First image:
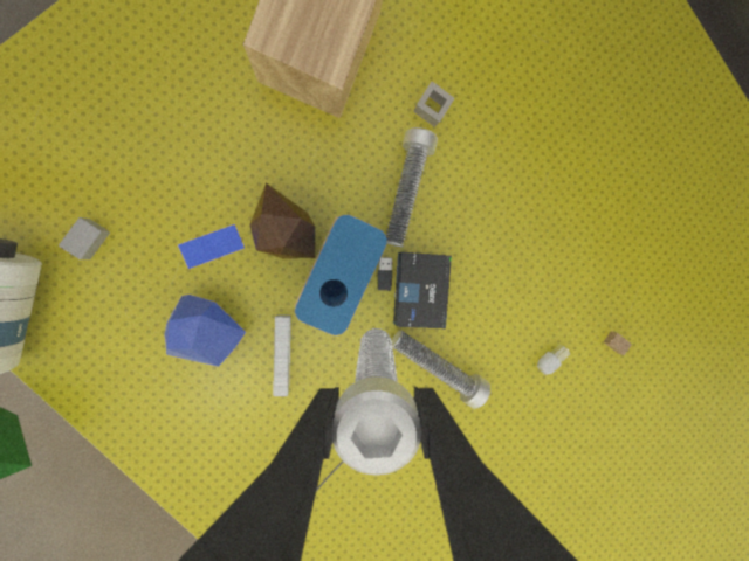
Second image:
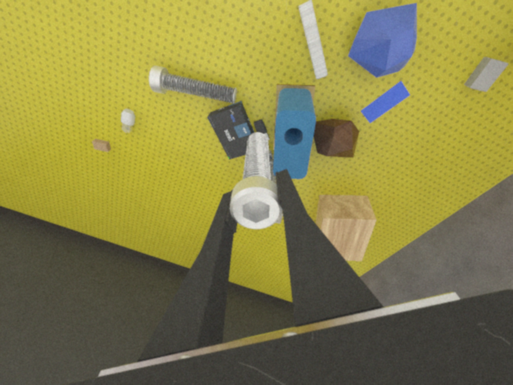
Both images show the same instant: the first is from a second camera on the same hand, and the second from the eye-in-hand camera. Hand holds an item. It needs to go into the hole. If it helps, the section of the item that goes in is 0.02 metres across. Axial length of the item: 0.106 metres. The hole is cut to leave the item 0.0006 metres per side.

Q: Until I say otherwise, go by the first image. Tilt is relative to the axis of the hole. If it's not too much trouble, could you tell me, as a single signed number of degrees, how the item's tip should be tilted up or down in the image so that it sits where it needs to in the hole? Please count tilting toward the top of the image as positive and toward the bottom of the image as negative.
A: -3°
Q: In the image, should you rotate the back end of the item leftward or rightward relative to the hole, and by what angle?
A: Rightward, 8°
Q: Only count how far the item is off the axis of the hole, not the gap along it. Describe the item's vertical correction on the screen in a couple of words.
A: Move it up
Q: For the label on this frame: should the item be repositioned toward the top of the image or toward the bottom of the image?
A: Top
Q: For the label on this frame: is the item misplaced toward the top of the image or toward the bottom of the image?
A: Bottom
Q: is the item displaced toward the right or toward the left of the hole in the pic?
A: toward the right
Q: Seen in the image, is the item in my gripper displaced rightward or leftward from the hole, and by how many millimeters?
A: Rightward, 26 mm
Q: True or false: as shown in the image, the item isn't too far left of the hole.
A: True
